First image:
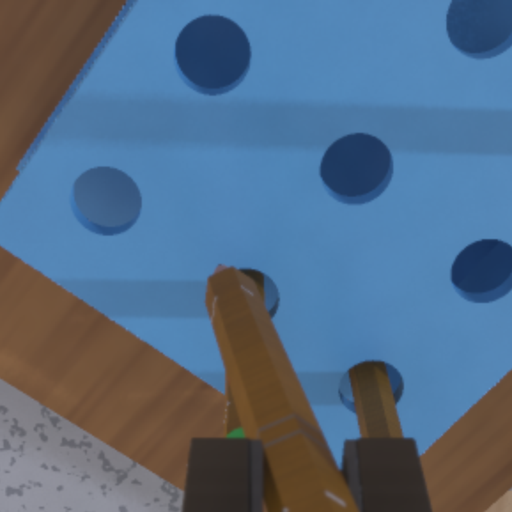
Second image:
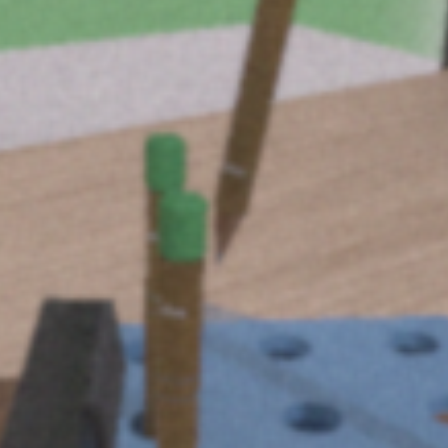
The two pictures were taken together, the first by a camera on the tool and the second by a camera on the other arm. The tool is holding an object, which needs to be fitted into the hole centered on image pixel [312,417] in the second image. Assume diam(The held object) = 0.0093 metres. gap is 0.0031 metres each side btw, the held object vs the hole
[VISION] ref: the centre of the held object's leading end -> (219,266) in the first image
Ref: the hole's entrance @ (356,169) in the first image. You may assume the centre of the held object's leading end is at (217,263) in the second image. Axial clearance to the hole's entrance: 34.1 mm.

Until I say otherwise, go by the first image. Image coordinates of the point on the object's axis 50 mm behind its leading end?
(258,370)
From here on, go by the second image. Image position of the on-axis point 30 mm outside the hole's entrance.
(322,308)
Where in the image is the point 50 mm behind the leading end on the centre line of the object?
(261,67)
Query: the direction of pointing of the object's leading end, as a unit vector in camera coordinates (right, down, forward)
[-0.23, 0.89, 0.40]
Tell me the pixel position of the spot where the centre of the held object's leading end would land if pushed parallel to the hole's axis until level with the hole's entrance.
(212,384)
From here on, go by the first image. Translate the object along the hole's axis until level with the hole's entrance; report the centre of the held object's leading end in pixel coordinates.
(222,202)
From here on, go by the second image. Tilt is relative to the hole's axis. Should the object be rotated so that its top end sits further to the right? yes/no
no
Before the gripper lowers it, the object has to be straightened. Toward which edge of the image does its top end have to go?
Left
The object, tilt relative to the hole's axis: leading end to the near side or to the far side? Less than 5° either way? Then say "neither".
neither
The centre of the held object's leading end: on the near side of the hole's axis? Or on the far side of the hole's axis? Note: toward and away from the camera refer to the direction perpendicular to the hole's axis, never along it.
far side
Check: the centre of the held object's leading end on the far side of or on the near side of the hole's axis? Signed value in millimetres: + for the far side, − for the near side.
13.2
